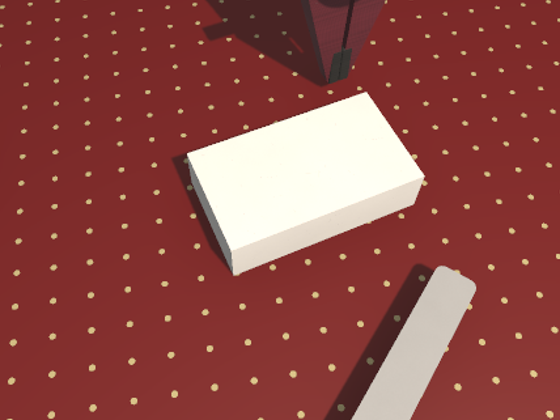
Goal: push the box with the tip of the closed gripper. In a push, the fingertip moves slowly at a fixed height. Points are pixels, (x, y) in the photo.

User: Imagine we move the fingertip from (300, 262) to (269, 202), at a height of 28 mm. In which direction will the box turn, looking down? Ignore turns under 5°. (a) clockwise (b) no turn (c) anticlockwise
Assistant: a
